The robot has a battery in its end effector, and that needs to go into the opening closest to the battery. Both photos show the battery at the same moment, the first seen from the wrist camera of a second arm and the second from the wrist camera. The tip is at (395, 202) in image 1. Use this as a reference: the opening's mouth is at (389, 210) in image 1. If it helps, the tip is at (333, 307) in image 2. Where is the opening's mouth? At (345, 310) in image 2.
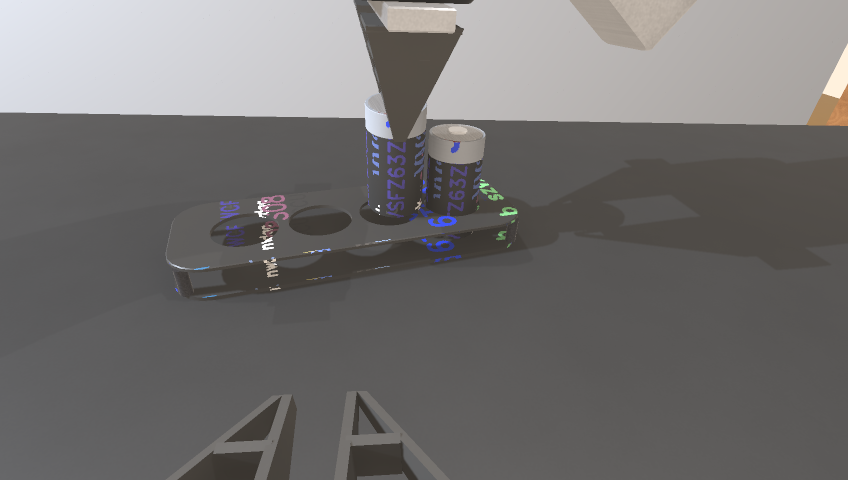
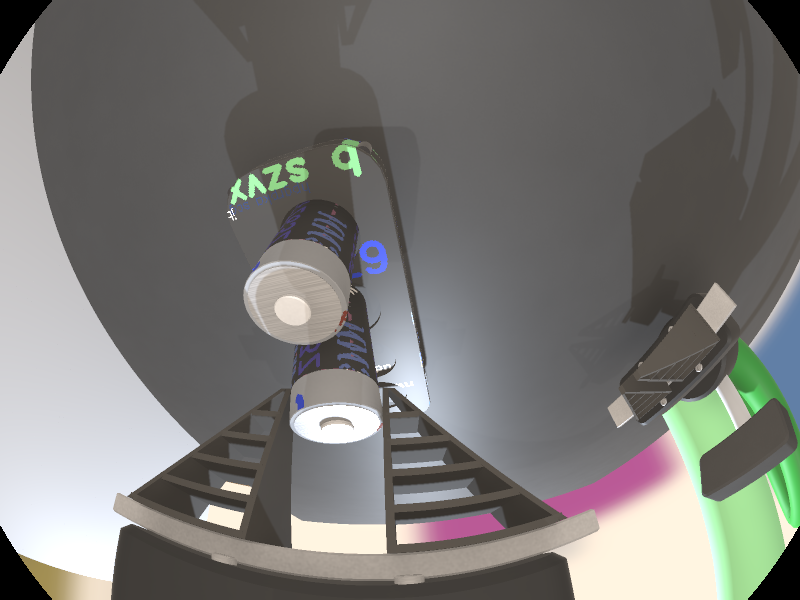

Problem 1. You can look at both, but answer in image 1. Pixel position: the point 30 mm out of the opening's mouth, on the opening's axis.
(389, 150)
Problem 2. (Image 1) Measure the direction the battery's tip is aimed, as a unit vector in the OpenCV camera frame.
[-0.05, 0.77, 0.64]
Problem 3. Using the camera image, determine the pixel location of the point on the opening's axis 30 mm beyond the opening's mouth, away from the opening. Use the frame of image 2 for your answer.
(338, 370)
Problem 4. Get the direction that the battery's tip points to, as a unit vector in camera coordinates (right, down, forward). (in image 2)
[-0.18, -0.62, 0.76]
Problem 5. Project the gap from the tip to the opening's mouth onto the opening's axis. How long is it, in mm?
2.0 mm
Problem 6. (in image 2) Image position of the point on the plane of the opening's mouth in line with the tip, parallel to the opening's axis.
(333, 304)
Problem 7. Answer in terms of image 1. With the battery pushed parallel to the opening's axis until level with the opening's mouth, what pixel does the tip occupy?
(395, 206)
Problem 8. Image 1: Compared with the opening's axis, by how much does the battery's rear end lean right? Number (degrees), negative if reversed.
0
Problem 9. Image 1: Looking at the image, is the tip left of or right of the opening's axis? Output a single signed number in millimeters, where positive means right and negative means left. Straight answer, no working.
2.9
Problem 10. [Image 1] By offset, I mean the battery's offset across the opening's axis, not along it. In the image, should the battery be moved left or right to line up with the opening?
Left
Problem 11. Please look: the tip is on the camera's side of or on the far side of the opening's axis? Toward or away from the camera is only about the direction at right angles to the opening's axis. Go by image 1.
far side
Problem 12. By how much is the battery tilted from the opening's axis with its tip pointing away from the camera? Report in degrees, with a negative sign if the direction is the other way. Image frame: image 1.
7
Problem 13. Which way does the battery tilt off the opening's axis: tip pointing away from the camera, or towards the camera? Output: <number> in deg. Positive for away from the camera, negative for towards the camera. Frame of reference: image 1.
7
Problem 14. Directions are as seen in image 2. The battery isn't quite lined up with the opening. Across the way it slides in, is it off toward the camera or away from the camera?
toward
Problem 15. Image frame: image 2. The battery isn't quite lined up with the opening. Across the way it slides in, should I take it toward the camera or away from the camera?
away
